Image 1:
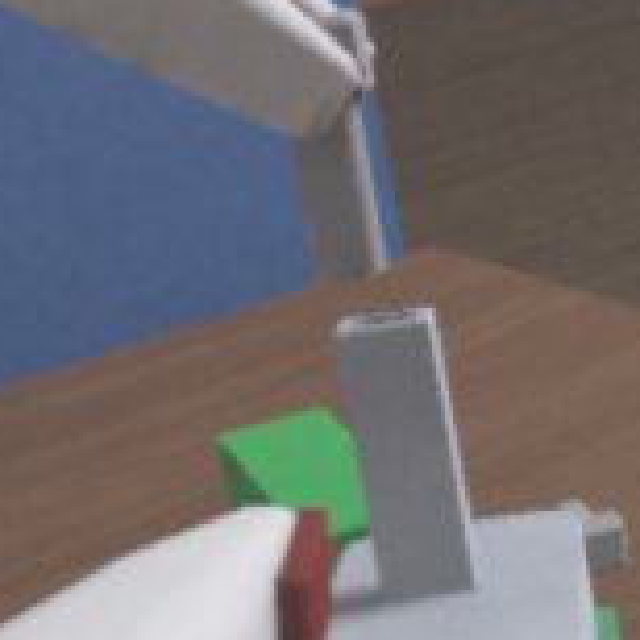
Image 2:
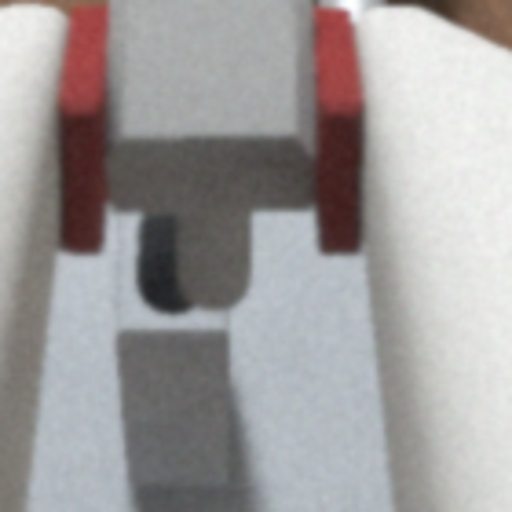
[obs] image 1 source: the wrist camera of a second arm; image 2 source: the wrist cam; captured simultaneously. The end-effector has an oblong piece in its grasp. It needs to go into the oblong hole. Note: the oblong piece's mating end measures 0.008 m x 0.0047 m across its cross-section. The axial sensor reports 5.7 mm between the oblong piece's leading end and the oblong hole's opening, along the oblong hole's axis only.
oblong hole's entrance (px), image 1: (382,319)
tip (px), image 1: (352,276)
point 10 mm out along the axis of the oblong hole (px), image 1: (366,231)
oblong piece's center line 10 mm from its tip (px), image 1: (335,186)
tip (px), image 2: (214,254)
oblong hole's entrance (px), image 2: (173,257)
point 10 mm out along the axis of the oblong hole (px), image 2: (171,197)
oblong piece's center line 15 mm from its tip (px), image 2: (212,157)
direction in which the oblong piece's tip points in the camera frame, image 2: [-0.01, 0.44, 0.90]
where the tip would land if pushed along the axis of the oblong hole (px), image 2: (214,287)
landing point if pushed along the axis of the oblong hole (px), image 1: (361,326)
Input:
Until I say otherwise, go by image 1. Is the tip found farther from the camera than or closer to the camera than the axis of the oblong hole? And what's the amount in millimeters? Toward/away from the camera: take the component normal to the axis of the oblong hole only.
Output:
2.4 mm closer
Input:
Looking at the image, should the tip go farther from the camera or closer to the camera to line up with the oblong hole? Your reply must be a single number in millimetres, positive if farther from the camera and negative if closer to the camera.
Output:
2.4
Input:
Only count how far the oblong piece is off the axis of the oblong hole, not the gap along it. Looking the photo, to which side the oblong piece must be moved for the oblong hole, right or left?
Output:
Right
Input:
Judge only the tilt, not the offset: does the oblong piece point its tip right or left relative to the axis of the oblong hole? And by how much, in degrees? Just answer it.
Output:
0 deg
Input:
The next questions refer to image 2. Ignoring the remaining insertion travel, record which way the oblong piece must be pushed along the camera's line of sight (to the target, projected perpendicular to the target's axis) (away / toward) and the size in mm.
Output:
Away, 2.2 mm
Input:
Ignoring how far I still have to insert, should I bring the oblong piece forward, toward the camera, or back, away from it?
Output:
I should bring it back.
